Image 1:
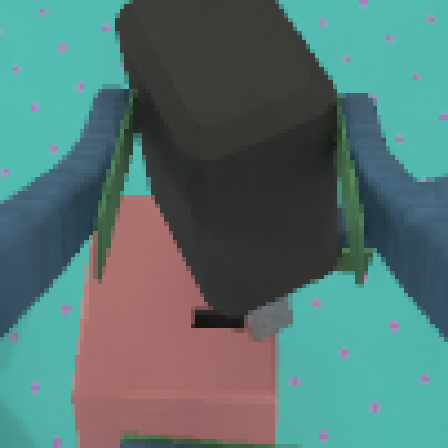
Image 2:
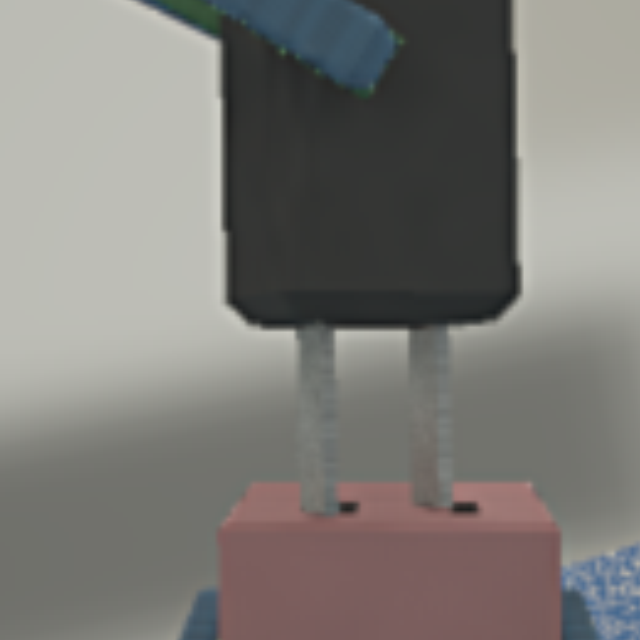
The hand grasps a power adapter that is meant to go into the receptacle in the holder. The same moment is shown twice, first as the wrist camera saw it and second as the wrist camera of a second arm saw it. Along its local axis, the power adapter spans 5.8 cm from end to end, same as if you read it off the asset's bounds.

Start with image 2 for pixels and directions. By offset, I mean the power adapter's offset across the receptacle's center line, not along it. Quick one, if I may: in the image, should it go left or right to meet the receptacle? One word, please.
right
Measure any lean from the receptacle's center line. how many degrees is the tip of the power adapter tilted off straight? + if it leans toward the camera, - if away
+5°
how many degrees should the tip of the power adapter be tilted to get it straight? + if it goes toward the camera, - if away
-5°
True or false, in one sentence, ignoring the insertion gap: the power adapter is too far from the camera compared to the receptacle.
False, it is not too far from the camera.
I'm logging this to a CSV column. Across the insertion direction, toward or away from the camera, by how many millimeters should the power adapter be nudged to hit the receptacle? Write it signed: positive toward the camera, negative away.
-5.0
